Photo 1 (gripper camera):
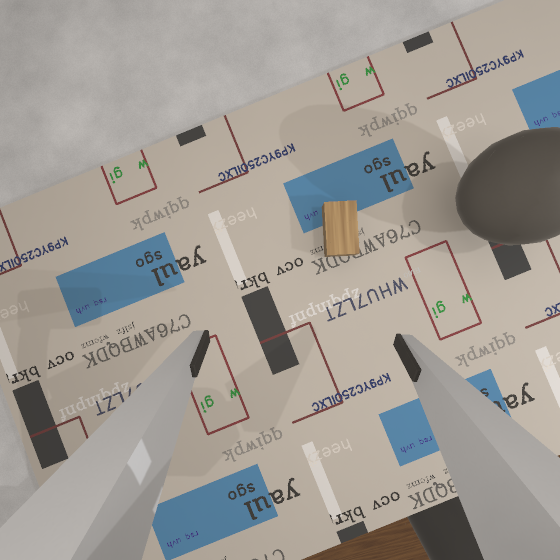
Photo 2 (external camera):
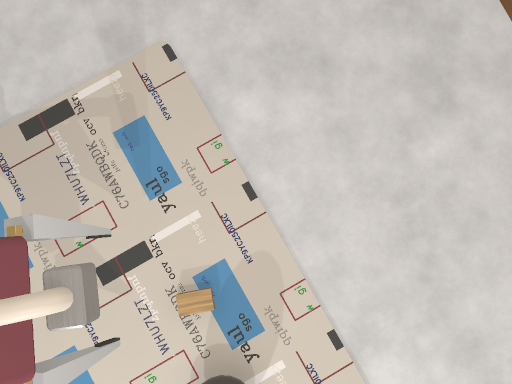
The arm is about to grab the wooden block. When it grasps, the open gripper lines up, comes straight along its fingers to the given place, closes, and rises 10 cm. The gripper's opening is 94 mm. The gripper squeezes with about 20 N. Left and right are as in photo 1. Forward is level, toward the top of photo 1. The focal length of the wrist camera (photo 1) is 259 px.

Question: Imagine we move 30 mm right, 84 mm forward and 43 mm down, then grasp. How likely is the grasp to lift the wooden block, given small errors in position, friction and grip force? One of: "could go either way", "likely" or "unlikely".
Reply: unlikely

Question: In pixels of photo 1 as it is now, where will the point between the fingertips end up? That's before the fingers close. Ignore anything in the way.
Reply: [340, 200]
